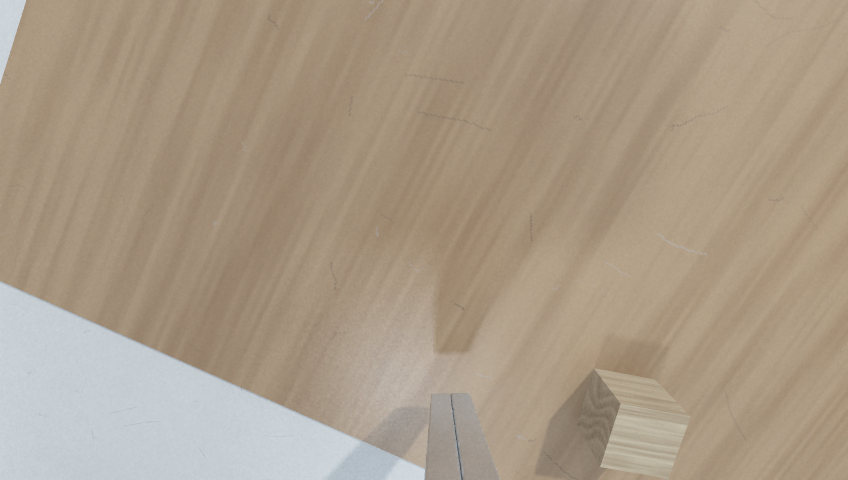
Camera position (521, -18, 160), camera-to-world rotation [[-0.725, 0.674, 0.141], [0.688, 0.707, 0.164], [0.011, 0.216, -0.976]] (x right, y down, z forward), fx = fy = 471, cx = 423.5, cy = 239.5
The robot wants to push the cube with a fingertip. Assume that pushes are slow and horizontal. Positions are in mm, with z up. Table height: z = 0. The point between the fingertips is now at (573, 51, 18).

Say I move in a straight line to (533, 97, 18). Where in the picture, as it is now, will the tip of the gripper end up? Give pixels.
(627, 413)

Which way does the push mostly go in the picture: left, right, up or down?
right

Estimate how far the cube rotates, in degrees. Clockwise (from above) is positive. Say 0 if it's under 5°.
26
